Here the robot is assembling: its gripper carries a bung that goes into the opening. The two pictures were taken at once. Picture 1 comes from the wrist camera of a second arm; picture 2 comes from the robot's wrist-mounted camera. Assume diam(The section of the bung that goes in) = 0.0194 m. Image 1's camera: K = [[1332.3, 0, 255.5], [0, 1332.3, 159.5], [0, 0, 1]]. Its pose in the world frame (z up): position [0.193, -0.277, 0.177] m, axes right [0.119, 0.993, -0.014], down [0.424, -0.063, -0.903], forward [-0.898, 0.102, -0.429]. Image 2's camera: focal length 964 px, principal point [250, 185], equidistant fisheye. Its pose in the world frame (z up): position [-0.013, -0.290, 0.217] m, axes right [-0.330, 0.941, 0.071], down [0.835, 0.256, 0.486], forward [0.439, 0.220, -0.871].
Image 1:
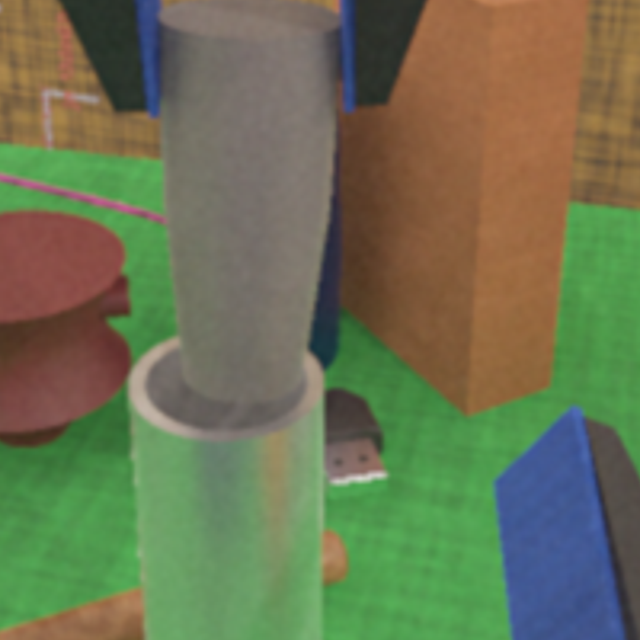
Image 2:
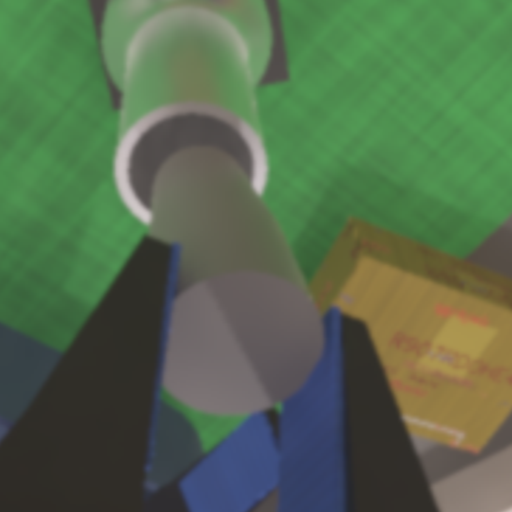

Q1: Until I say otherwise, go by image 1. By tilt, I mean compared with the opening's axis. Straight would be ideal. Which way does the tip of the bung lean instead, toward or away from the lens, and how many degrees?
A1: Toward the lens, 6°
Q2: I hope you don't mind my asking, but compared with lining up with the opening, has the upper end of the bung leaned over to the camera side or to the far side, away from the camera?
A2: Far side
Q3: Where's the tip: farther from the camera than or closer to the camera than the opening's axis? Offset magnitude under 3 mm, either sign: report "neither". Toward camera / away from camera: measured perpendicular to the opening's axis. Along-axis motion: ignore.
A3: neither
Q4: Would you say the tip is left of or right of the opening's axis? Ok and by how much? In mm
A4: Right, 2.0 mm
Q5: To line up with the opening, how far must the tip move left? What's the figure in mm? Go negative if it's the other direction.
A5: 2.0
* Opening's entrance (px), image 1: [226, 380]
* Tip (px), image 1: [242, 372]
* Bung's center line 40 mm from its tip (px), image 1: [249, 56]
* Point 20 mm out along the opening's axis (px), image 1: [222, 239]
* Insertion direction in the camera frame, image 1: [0.01, 0.90, 0.43]
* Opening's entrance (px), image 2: [191, 171]
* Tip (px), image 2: [199, 188]
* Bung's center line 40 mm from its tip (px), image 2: [233, 325]
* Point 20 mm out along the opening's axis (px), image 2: [193, 238]
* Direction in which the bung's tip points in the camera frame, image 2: [-0.15, -0.42, 0.90]
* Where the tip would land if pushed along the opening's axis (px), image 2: [199, 182]
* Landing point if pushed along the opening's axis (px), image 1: [242, 386]
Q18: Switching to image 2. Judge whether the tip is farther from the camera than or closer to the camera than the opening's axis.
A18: Farther
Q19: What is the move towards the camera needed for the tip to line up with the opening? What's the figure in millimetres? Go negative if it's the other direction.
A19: 2.1
